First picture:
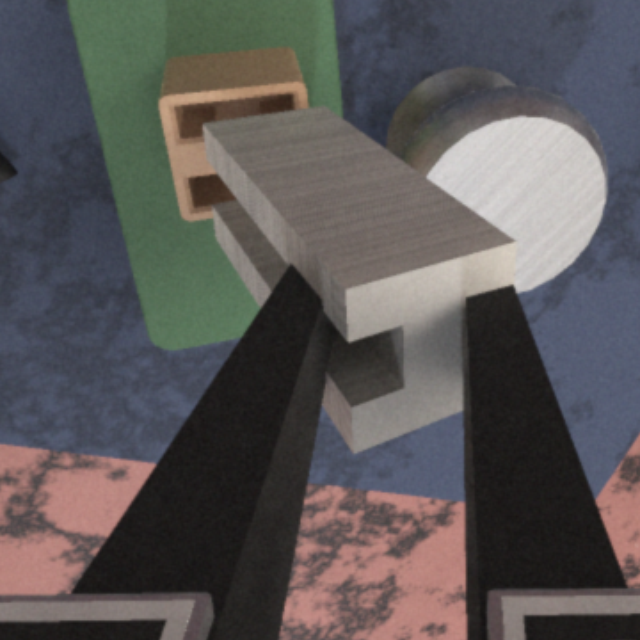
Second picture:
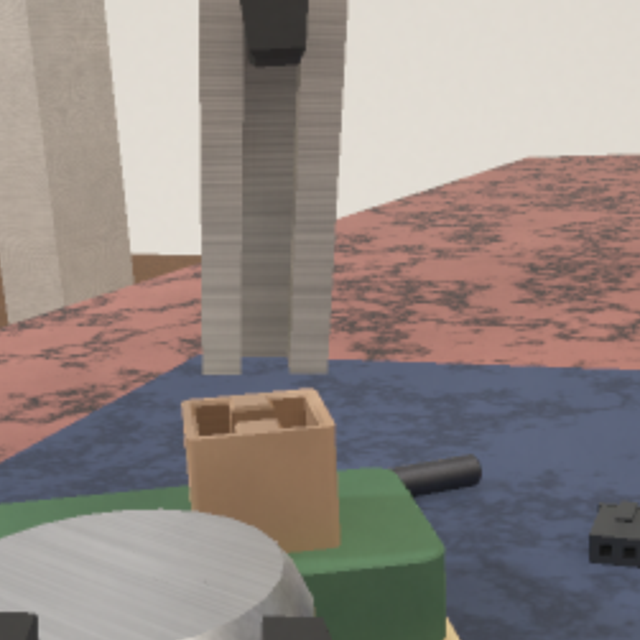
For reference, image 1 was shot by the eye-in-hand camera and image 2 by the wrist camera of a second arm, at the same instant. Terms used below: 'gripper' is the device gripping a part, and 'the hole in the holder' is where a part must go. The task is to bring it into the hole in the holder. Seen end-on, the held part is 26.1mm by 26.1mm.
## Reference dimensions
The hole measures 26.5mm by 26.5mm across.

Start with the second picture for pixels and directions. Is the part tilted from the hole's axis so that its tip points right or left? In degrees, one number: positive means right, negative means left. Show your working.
Tip at (262, 345)
50 mm back along its center line: (266, 115)
If it were straight, that would be at (245, 106)
The difference has a component of 20.3 px right
At about 5.02 px/mm, that's 20.3 / 5.02 = 4.0 mm
Its rear end leans asin(4.0 / 50) = 5° that way, so its tip points left
Answer: -5
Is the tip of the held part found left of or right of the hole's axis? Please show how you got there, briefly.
Tip at (262, 345), hole at (254, 412)
Gap along the axis ≈ 16.6 mm
Pushed straight in, it lands at (267, 418)
Its miss has a component of 12.2 px right
Scale that way ≈ 4.44 px/mm
Offset = 12.2 / 4.44 = 2.7 mm
Answer: Right
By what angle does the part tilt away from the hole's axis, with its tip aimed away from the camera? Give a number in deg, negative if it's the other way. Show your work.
If it were straight, the part would be seen about 77° from end-on
It's seen about 63° from end-on
Its rear end leans 77 - 63 = 14° closer to the camera, so its tip points farther from the camera
Answer: 14
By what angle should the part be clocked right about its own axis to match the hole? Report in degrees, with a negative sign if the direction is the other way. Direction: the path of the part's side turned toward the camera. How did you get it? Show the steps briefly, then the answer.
Across its tip, its midline runs from (202, 345) to (321, 345)
Matched to the hole, that would run from (202, 347) to (321, 343)
So it's rolled about 3° left
Answer: 3
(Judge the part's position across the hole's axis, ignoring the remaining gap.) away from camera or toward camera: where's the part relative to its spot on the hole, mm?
toward camera, 5.3 mm
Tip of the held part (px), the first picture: (270, 171)
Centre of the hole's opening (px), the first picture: (243, 152)
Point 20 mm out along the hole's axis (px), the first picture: (246, 191)
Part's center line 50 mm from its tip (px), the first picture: (364, 269)
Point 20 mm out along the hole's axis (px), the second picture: (248, 326)
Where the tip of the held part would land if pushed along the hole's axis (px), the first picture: (266, 140)
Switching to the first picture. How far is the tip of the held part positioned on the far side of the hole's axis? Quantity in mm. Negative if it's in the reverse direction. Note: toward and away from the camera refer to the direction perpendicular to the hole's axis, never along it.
-2.5
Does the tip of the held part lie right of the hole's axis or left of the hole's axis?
Right
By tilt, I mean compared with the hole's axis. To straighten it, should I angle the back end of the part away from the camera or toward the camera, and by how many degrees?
Away from the camera, 4 degrees
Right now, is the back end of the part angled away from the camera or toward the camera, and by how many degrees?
Toward the camera, 4 degrees
